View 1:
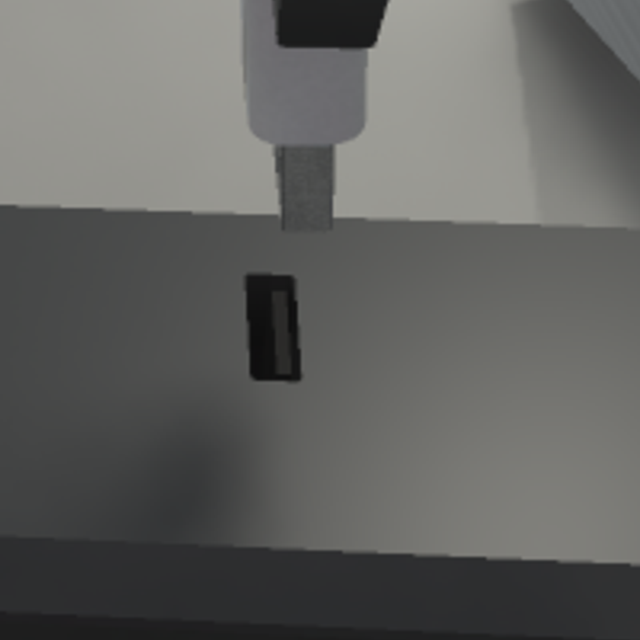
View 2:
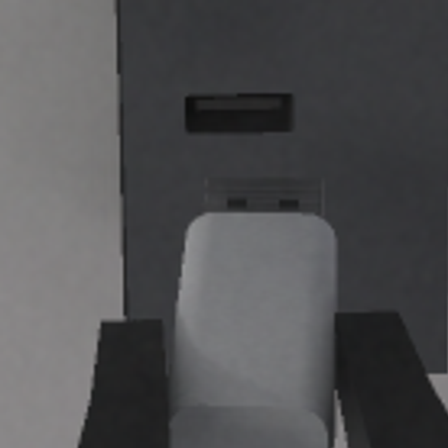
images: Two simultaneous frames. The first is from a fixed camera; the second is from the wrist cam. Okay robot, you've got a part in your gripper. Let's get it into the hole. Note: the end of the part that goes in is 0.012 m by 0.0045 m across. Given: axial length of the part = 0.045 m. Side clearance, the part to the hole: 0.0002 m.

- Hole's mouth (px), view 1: (273, 327)
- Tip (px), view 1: (302, 184)
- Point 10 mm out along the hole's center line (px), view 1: (283, 265)
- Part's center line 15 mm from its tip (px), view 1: (302, 65)
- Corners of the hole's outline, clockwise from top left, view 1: (244, 273), (295, 275), (302, 382), (250, 380)
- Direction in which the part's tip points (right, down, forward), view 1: [0.12, 0.76, 0.64]
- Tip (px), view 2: (265, 195)
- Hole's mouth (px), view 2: (239, 113)
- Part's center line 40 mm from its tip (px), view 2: (250, 420)
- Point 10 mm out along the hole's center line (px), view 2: (244, 147)
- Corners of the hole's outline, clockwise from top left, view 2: (185, 95), (293, 92), (293, 132), (185, 134)
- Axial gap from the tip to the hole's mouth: 24 mm
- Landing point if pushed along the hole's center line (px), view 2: (249, 110)
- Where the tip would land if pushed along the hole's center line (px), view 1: (277, 337)
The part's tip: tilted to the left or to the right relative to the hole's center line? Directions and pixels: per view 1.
Right
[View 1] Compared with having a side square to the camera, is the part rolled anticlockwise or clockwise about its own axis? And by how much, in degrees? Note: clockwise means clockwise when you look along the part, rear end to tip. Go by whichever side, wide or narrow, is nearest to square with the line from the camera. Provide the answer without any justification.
Anticlockwise, 5°
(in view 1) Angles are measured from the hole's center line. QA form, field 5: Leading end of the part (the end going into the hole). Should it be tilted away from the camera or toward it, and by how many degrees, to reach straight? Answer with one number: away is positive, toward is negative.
5°
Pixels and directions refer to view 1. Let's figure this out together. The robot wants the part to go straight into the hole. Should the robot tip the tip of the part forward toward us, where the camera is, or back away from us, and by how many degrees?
Back away from us, 5 degrees.
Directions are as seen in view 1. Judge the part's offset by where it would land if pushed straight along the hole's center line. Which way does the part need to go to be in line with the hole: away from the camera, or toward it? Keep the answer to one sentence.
It needs to go away from the camera.
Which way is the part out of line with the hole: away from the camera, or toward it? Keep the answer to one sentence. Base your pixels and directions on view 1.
It is out of line toward the camera.
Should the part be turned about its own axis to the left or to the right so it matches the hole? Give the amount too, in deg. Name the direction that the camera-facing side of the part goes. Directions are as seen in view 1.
Left, 1°
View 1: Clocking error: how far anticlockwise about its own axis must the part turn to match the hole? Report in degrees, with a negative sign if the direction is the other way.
-1
